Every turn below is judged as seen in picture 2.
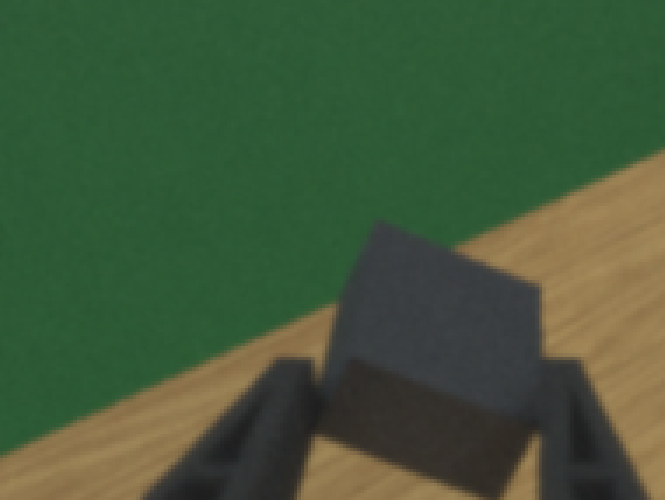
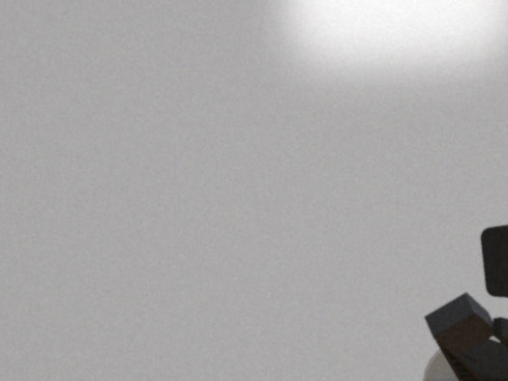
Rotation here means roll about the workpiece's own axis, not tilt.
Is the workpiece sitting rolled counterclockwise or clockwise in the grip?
counterclockwise

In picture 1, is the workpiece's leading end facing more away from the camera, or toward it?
away

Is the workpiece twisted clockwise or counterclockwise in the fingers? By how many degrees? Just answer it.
25° counterclockwise
